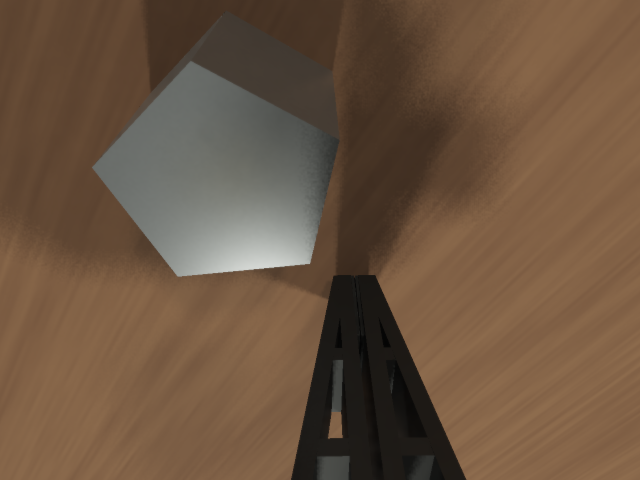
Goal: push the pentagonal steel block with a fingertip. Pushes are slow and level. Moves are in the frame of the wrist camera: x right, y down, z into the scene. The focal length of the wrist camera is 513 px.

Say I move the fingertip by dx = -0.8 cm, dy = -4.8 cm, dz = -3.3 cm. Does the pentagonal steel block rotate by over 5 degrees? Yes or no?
Yes

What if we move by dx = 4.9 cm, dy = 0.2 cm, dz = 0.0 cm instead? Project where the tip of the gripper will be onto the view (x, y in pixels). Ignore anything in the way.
(536, 302)
